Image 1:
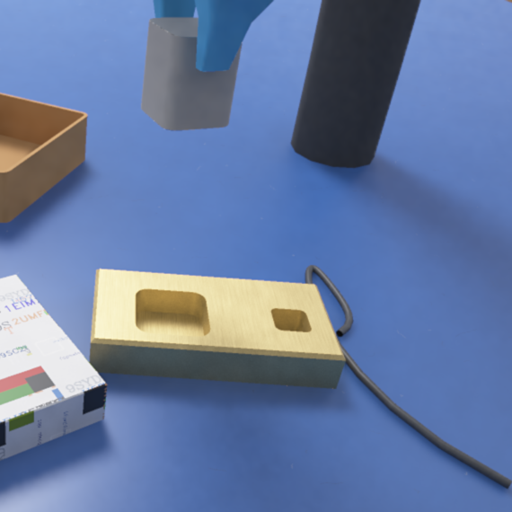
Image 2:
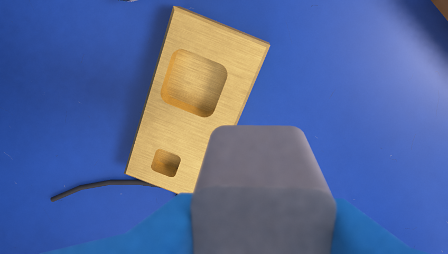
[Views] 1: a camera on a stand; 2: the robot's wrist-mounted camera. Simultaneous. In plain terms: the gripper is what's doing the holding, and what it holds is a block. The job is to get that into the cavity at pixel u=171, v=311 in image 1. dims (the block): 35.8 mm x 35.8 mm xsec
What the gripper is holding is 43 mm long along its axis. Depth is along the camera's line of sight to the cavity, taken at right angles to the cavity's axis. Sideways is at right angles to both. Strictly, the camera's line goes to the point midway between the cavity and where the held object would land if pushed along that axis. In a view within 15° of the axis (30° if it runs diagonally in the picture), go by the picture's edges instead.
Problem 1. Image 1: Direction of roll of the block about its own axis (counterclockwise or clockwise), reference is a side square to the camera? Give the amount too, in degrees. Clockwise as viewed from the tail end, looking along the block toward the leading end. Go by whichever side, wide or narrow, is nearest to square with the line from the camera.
counterclockwise, 28°
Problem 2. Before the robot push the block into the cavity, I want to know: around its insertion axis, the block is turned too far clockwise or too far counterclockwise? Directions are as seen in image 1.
Too far counterclockwise
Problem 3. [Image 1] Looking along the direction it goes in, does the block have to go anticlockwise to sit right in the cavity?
No
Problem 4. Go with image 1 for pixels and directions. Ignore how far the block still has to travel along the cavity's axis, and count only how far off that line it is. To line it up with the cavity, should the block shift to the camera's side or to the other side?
the camera's side
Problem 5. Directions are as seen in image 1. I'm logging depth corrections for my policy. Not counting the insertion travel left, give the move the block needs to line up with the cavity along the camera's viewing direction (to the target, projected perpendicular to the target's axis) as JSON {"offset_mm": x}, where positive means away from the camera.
{"offset_mm": -42}
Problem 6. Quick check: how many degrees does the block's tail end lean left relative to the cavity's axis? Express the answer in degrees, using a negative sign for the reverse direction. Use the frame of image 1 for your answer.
0
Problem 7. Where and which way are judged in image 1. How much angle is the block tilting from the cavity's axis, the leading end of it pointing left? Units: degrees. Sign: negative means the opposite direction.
0
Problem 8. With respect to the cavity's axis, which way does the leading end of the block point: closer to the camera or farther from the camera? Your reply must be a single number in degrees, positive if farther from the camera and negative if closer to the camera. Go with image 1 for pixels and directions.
-1
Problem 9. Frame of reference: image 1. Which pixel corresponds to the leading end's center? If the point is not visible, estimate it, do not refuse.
[183, 116]
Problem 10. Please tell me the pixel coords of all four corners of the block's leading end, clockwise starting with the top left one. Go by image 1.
[136, 106], [200, 102], [233, 127], [165, 131]
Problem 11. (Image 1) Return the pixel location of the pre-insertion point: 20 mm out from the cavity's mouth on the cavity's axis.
[176, 279]
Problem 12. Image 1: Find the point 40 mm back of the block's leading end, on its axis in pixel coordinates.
[194, 32]
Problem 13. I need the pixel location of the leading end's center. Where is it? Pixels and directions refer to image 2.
[256, 168]
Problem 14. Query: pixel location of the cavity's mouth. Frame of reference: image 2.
[193, 84]
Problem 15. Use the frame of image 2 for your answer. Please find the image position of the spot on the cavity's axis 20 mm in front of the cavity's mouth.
[186, 91]
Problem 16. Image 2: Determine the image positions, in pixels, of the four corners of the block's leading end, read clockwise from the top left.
[209, 124], [307, 125], [300, 209], [211, 206]
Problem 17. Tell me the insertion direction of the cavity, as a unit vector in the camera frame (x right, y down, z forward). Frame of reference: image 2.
[0.09, -0.34, 0.94]
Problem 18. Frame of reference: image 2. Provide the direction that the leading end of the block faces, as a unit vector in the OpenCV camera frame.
[0.07, -0.35, 0.93]
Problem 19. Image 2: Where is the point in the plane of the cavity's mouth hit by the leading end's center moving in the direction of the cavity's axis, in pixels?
[256, 105]
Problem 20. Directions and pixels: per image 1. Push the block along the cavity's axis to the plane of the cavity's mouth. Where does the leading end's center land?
[163, 265]
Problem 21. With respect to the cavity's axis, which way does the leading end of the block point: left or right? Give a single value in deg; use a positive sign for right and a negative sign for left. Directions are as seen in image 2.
-1
